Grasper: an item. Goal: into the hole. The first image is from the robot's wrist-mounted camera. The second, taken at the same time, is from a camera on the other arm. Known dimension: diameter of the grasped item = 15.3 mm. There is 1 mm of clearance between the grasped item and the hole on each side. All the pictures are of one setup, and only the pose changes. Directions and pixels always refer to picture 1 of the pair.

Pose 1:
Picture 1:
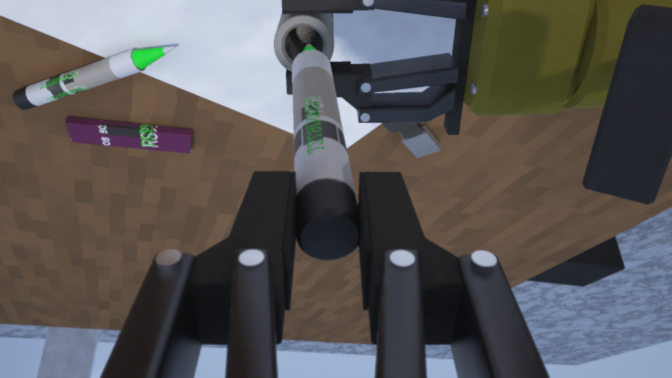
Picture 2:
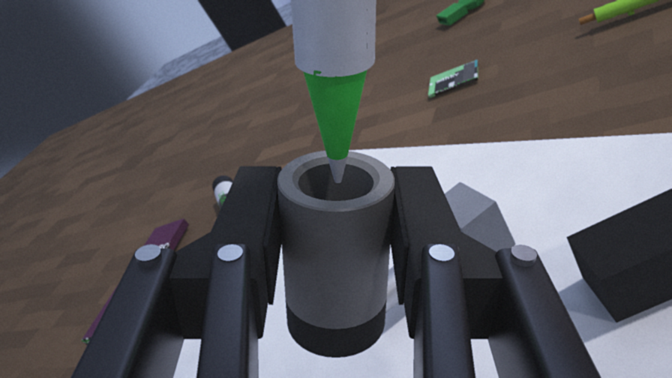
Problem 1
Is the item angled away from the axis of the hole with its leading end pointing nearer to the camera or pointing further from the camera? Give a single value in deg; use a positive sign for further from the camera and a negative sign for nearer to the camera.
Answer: -1
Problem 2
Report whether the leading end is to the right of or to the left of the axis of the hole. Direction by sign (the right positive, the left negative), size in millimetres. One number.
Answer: 2
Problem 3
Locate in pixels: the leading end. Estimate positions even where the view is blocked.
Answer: [308, 45]

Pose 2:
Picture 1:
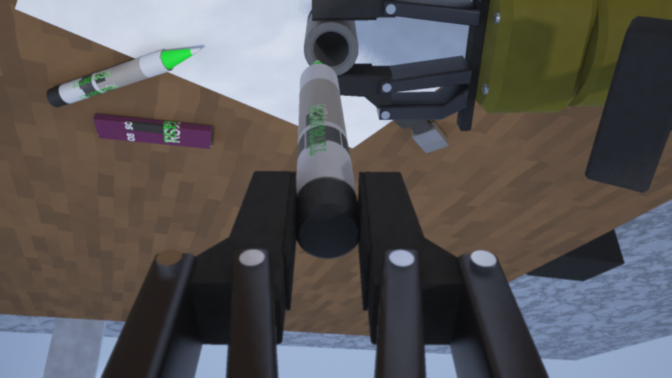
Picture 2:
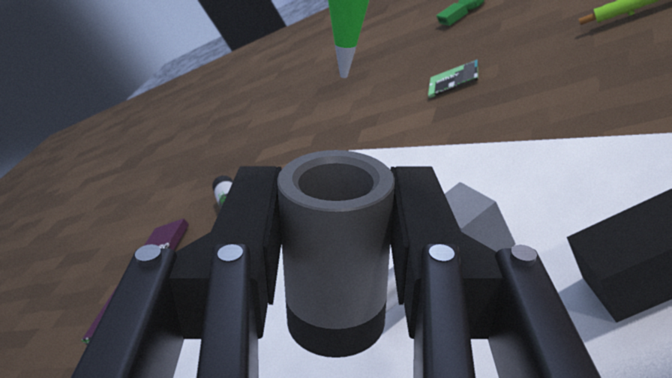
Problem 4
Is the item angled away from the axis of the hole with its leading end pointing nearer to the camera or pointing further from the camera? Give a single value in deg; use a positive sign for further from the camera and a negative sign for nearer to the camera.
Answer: 3
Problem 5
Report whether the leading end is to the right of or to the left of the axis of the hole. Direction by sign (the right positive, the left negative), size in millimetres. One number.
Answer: -6
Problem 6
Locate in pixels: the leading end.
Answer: [317, 61]

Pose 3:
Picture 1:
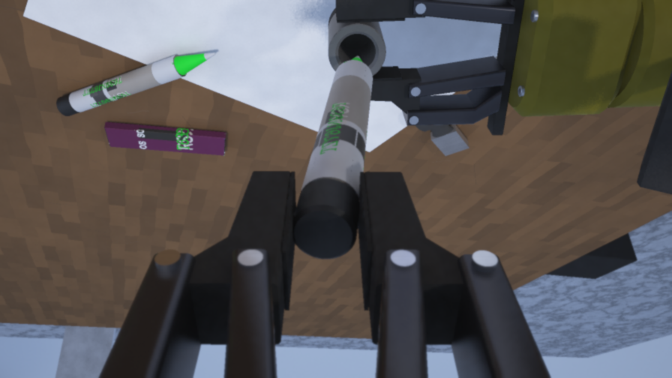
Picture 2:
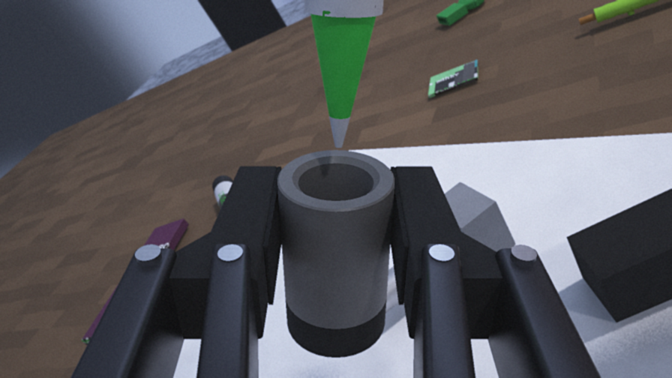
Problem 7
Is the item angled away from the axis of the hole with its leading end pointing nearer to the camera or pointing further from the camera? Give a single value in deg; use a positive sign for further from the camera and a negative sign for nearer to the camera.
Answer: 3
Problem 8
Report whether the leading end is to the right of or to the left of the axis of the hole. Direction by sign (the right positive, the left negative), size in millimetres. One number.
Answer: 0
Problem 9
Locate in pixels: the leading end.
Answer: [357, 57]
